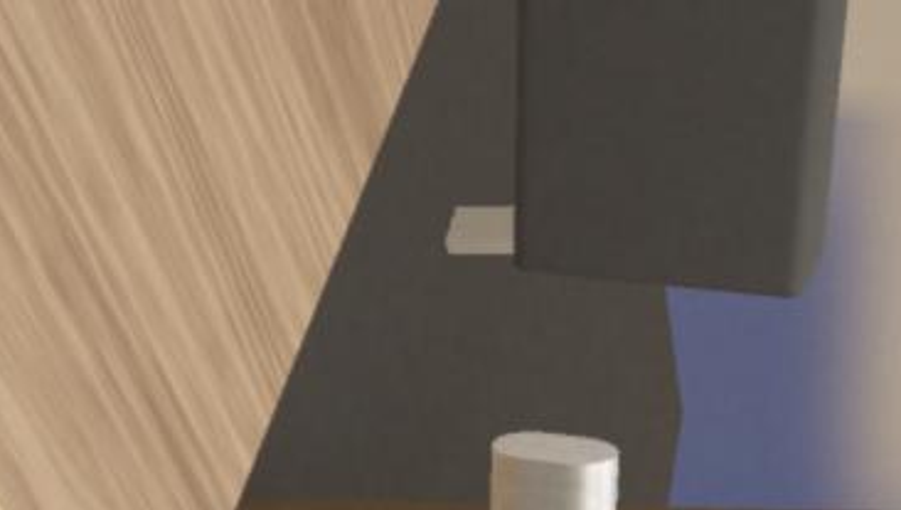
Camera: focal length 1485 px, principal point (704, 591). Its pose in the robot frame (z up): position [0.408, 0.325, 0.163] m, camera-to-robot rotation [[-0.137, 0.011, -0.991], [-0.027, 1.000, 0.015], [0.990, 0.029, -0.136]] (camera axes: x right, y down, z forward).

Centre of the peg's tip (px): (555, 448)
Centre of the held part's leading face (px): (675, 263)
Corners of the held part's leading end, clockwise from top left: (508, 270), (570, 231), (824, 256), (800, 300)
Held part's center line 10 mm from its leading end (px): (686, 91)
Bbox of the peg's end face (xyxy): [493, 432, 618, 464]
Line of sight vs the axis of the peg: 72°
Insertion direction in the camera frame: [-0.07, 0.92, 0.39]
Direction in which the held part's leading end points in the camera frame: [-0.07, 0.92, 0.39]
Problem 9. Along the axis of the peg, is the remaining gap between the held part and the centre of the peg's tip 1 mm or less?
No
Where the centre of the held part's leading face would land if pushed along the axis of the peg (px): (663, 454)
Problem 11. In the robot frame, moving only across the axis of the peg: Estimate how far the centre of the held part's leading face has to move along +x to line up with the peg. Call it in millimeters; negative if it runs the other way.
1.3
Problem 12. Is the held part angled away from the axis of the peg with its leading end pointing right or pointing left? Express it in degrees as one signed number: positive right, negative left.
0
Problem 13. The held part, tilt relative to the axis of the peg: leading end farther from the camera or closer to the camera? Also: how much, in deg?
0°
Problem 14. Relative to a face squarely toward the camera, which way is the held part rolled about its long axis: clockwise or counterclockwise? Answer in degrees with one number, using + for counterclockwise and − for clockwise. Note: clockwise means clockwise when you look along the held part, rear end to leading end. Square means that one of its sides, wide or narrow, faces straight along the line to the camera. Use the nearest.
-10
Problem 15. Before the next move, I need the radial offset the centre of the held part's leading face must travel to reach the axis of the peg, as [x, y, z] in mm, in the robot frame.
[1.3, -0.2, -6.8]
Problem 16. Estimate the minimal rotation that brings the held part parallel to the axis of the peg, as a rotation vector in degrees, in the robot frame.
[0, 0, 0]
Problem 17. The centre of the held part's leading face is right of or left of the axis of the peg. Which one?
Right
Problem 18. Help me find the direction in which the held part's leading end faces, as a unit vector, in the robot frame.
[-0.37, 0.93, -0.09]
